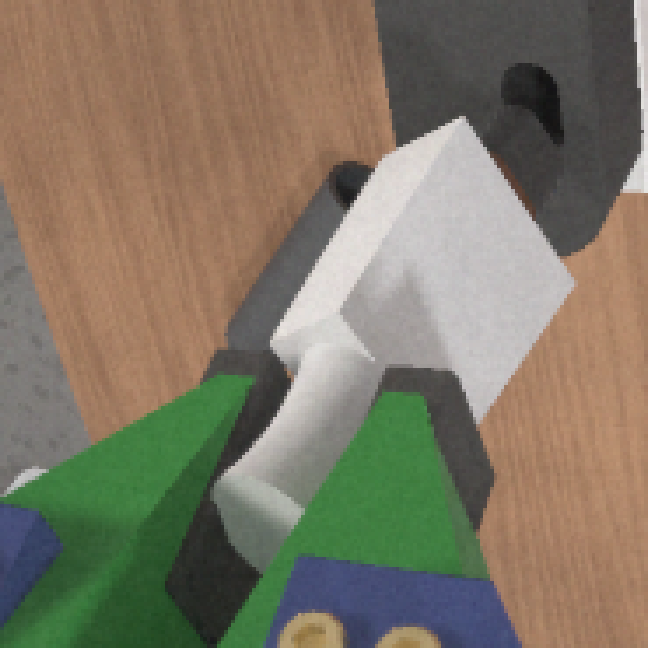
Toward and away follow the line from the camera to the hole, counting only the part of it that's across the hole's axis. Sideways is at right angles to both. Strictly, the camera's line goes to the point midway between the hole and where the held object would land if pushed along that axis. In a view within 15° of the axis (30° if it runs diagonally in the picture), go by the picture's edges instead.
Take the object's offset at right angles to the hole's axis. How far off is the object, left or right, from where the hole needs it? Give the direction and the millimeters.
2 mm right
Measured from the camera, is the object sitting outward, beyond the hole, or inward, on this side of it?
Outward
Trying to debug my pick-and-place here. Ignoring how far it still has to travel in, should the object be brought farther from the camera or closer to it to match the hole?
Closer
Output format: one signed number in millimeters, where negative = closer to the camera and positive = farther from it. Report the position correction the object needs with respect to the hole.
-2
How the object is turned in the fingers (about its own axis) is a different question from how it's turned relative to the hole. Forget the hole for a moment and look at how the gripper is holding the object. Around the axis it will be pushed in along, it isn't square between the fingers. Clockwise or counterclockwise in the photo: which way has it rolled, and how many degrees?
counterclockwise, 28 degrees
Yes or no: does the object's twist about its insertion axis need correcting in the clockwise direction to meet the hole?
Yes
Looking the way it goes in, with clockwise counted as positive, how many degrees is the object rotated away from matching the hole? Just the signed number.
-28
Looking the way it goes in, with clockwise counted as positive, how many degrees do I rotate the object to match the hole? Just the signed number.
+28
